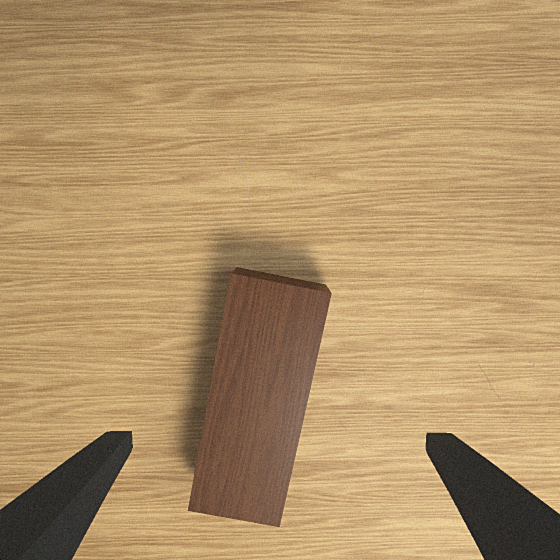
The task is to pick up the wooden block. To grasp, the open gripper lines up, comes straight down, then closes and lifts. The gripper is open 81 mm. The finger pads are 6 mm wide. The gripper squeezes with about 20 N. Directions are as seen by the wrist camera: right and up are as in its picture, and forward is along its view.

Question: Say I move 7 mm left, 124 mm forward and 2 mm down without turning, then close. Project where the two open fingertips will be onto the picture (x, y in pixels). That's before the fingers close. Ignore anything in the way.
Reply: [198, 358] and [336, 359]

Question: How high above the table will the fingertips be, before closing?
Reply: 18 mm

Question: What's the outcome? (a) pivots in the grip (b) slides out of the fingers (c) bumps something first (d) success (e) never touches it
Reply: d
